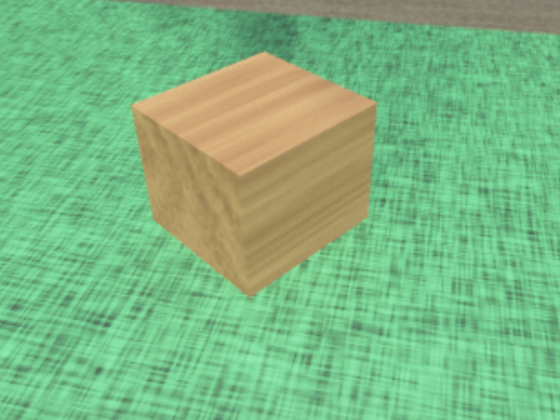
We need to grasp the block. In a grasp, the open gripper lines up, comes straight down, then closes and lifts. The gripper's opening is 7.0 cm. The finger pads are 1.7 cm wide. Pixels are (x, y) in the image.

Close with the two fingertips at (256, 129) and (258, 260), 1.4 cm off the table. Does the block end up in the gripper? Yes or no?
No
